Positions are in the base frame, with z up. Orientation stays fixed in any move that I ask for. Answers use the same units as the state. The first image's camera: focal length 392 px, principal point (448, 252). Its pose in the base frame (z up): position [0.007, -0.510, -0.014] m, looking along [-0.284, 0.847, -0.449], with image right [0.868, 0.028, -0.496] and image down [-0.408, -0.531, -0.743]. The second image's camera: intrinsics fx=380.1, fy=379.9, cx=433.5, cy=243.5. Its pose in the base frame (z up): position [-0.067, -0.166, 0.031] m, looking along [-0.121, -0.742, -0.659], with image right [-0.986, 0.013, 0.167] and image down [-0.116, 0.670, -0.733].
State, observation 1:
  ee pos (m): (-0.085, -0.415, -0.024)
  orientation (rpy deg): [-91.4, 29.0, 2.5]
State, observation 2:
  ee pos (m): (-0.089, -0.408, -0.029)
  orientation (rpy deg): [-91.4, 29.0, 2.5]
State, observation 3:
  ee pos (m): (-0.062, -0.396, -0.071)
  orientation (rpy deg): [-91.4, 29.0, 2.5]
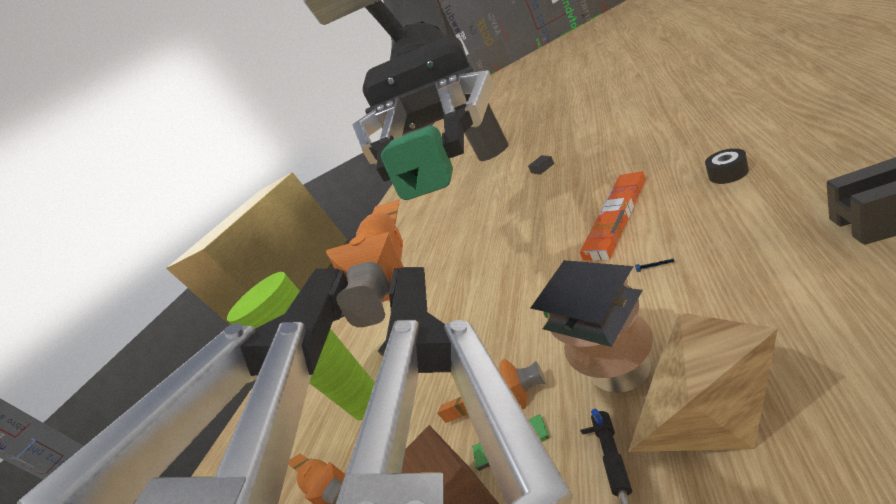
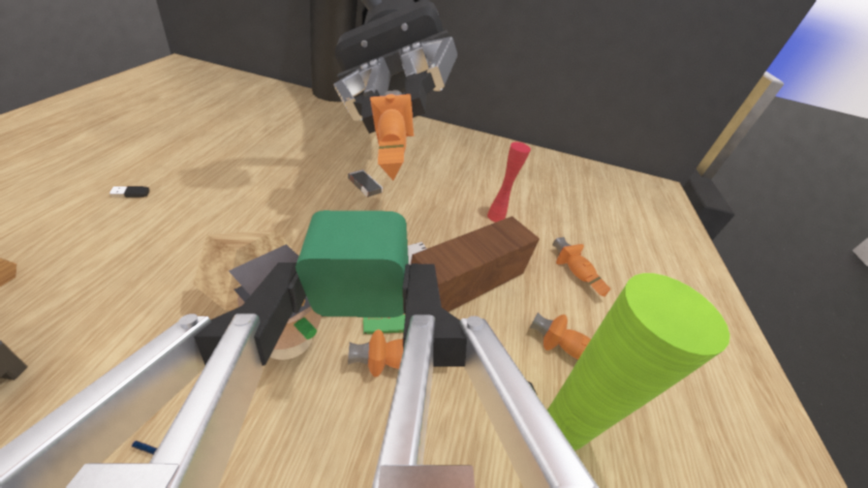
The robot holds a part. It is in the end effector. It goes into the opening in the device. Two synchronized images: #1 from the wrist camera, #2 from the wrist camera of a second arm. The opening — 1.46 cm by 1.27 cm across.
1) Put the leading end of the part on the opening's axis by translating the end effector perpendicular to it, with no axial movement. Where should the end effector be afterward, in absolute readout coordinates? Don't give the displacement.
(-0.061, -0.396, -0.072)
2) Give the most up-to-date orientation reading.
[-91.4, 29.0, 2.5]
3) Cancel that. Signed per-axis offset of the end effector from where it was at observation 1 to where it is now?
(0.023, 0.019, -0.047)
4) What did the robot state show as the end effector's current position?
(-0.062, -0.396, -0.071)
